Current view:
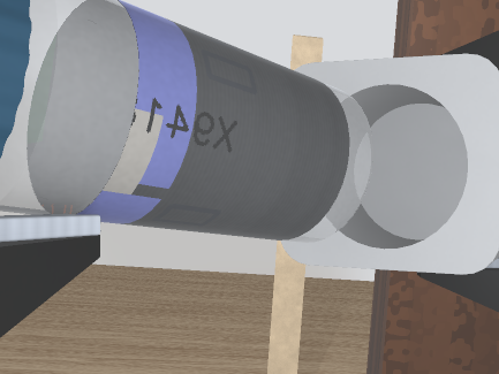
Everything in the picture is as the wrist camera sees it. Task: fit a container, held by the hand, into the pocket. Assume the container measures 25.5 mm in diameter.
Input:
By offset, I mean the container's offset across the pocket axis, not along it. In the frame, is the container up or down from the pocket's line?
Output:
It's down from the line in the frame.
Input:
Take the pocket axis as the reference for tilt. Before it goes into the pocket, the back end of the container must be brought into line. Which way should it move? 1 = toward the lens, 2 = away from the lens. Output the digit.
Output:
1
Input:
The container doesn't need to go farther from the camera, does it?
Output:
No, it doesn't.
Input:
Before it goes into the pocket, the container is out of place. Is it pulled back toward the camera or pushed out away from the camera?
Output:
Pushed out
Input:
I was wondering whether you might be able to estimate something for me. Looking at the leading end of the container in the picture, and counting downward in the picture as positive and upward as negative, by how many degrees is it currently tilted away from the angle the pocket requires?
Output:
+5°
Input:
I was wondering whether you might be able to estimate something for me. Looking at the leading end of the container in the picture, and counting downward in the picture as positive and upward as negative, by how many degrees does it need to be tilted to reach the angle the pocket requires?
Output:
-5°
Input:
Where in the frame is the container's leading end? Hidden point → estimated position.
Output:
(319, 166)
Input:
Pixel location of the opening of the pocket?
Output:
(385, 166)
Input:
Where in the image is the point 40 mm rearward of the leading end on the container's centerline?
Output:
(77, 105)
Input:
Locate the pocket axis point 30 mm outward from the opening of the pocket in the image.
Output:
(319, 156)
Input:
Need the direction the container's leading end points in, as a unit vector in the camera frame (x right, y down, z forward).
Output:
[0.63, 0.13, 0.77]
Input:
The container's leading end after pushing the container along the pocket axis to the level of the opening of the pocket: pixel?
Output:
(348, 169)
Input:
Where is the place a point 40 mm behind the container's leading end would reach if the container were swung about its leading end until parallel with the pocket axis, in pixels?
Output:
(162, 147)
